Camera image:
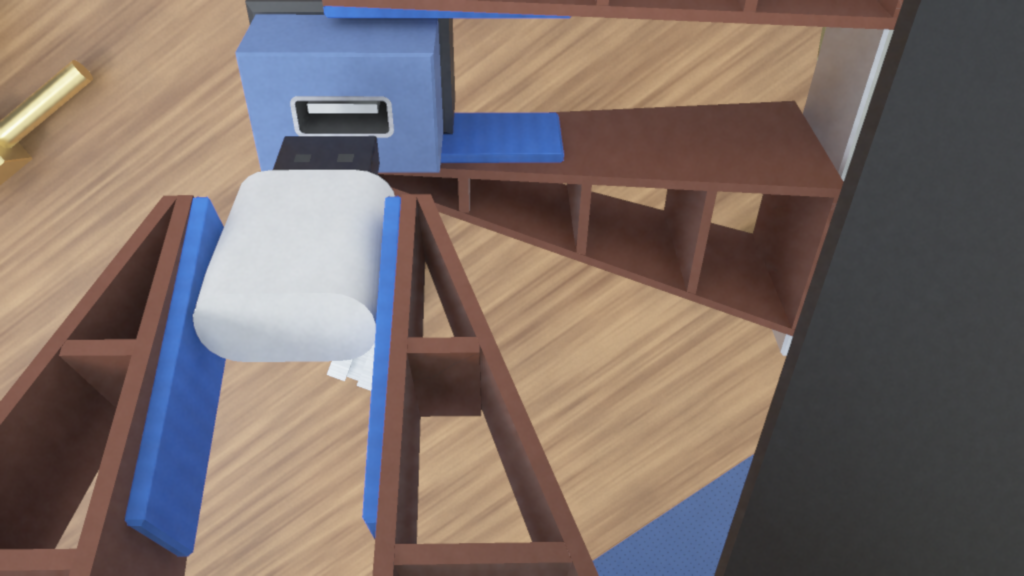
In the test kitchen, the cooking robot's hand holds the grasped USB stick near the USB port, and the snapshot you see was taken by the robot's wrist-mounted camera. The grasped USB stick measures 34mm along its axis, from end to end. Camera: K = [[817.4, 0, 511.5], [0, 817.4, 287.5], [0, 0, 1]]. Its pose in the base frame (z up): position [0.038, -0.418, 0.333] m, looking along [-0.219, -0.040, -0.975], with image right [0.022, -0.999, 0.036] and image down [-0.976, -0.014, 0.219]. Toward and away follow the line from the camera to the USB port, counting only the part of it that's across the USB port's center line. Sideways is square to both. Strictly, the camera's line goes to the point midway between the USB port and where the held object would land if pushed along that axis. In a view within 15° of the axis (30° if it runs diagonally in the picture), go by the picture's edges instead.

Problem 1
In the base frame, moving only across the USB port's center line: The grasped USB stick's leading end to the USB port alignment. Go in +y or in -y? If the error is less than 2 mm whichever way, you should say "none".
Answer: none

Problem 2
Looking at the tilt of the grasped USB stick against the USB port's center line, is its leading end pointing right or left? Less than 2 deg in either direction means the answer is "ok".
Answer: ok

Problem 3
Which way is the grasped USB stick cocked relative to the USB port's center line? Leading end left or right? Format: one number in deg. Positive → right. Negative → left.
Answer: 0

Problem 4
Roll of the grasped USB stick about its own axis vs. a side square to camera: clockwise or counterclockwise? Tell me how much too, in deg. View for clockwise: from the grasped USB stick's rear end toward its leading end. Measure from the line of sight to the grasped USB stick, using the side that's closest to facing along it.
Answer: Counterclockwise, 20 deg

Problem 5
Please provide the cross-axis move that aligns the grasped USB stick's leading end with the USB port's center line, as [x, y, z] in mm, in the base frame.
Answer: [-0.3, 0.0, -0.1]

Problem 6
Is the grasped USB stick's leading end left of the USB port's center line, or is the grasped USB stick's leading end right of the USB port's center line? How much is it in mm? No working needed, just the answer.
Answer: Left, 0.1 mm

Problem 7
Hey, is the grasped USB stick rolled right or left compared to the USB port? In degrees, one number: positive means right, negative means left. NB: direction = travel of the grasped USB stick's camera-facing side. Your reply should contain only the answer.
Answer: 0

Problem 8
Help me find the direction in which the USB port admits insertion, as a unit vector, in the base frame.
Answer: [0.47, 0.00, -0.88]

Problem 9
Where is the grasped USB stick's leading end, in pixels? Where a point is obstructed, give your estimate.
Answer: (332, 149)

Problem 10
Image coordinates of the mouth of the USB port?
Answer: (342, 117)

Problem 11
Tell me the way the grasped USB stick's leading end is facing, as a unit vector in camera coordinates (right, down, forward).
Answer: [-0.03, -0.65, 0.76]

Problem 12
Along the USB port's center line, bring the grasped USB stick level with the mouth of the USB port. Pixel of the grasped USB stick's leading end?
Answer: (342, 115)

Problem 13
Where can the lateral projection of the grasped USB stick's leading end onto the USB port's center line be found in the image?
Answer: (333, 151)

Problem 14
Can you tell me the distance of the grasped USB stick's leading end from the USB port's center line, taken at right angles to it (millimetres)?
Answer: 0.3 mm

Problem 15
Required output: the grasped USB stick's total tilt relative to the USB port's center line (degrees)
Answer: 0 deg
